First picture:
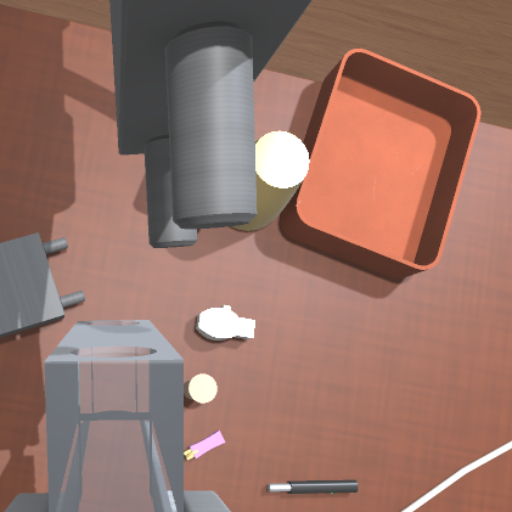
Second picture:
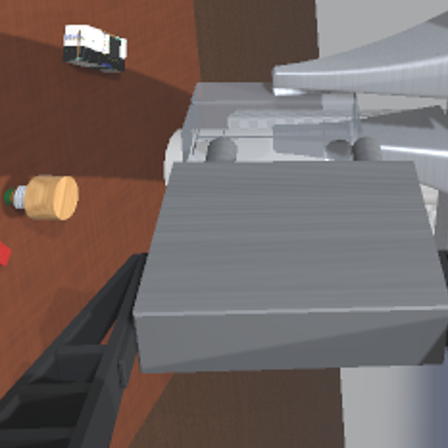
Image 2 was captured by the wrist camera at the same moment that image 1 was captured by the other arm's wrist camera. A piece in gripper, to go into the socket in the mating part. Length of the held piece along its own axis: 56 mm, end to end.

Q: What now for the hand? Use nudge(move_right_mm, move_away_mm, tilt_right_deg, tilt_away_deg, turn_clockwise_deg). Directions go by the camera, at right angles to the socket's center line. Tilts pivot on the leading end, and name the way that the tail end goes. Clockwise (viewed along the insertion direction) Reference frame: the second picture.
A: nudge(-5.4, 8.8, 0, -3, 0)
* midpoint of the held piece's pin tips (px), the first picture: (188, 238)
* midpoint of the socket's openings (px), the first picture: (113, 334)
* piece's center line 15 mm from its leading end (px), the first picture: (182, 100)
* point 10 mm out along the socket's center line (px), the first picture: (112, 253)
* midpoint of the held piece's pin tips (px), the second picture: (294, 147)
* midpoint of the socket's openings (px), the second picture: (272, 153)
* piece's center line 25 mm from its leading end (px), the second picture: (294, 217)
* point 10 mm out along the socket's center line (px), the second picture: (271, 175)
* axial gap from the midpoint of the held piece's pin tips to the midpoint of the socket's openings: 11.3 mm
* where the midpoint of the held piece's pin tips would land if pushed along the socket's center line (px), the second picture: (295, 124)
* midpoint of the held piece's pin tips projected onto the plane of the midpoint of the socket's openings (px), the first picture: (188, 337)

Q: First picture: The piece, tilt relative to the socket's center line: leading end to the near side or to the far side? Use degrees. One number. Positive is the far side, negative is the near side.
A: 0

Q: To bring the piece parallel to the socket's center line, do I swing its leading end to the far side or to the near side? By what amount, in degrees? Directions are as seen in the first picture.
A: 0°
